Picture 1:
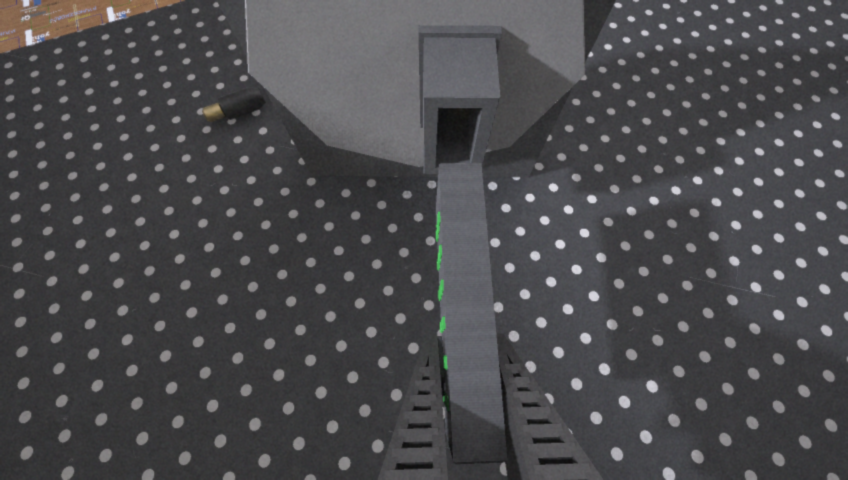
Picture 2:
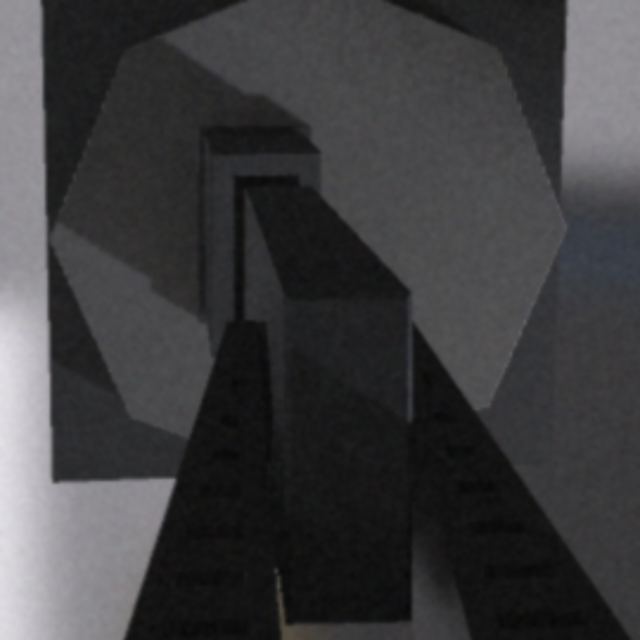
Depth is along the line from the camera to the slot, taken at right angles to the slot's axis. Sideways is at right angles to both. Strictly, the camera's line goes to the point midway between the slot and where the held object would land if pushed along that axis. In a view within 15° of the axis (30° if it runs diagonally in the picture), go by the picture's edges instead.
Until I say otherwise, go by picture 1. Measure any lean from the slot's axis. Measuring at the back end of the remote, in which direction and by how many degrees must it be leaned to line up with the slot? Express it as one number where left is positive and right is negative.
+2°
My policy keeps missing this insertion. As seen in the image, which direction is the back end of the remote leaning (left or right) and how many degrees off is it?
Right, 2 degrees
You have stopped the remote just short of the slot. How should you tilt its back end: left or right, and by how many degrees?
Left, 2°
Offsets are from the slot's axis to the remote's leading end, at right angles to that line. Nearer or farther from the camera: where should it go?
nearer
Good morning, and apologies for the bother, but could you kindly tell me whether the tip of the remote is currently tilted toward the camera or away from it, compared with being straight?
Toward
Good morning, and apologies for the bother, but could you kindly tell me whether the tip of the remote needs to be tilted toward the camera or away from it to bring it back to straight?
Away
